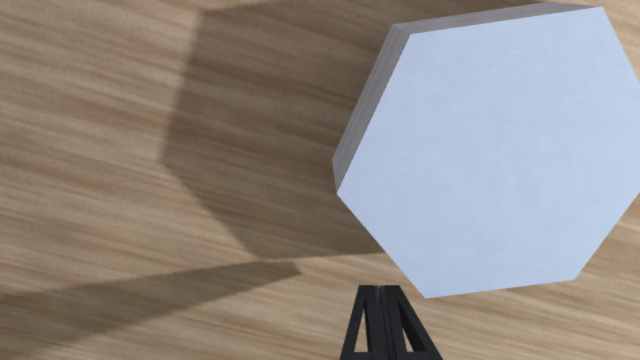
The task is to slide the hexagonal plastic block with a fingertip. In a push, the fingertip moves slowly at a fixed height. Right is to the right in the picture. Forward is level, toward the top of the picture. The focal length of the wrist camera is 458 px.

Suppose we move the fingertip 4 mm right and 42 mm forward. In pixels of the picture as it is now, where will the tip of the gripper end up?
(401, 158)

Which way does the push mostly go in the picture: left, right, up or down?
up

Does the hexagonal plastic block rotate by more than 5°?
Yes.

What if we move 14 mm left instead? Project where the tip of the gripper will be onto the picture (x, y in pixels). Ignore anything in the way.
(332, 290)

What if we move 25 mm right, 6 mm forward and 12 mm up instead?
(476, 299)
